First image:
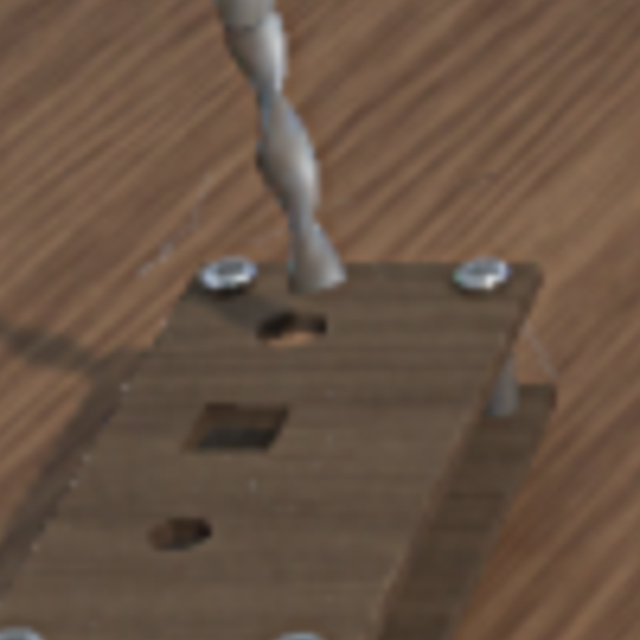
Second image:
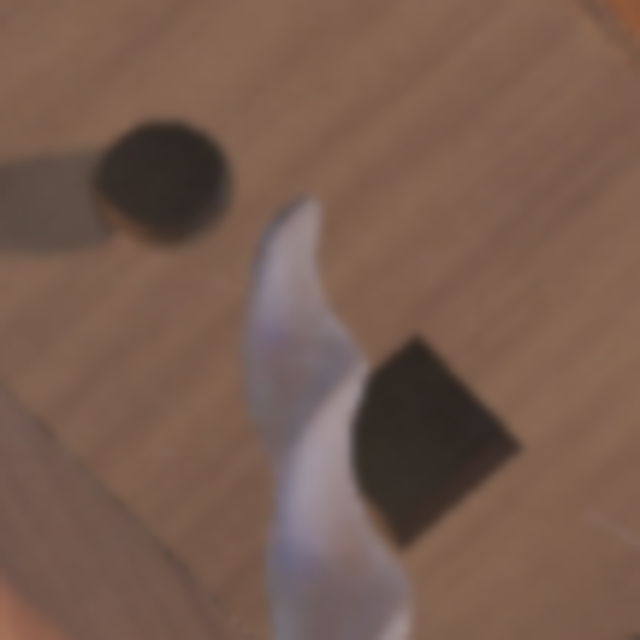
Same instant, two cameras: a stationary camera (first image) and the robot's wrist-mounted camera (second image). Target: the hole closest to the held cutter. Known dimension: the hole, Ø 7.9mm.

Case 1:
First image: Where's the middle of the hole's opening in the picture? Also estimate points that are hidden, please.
(291, 328)

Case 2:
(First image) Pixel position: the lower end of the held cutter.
(316, 283)

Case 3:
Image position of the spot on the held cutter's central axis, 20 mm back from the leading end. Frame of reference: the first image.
(278, 131)

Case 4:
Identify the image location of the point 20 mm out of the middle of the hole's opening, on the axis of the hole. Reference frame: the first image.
(269, 171)

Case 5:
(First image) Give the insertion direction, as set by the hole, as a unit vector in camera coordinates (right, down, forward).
[0.09, 0.94, 0.32]

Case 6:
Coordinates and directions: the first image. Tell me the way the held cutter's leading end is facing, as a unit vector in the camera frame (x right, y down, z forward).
[0.18, 0.91, 0.39]

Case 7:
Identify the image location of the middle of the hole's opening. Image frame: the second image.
(162, 186)

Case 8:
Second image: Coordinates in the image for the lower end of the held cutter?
(285, 243)

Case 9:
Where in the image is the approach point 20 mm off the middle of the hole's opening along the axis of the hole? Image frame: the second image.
(175, 361)

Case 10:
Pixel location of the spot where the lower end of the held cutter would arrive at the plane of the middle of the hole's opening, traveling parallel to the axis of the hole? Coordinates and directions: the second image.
(273, 180)

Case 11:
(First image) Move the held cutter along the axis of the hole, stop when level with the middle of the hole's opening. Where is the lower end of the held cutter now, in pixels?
(324, 347)

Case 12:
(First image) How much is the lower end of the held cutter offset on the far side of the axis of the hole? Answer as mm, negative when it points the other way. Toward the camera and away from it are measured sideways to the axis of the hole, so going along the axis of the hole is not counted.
-5.7

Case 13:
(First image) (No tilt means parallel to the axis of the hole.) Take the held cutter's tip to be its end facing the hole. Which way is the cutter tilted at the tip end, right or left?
Right

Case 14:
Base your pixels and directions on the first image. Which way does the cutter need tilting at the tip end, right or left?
Left

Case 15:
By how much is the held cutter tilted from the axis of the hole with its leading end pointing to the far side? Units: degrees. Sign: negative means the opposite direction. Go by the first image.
3

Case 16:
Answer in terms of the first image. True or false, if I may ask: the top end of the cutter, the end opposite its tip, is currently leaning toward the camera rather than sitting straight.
True

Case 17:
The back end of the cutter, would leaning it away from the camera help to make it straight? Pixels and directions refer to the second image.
No
